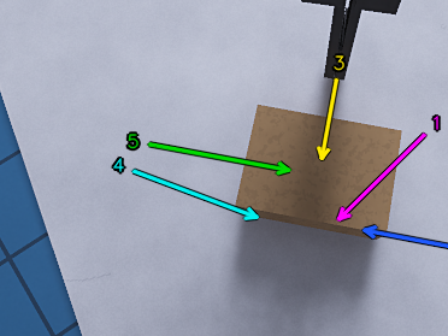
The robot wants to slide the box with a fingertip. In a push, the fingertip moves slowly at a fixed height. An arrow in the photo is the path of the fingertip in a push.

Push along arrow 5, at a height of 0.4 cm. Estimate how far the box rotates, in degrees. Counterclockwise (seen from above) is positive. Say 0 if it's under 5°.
0
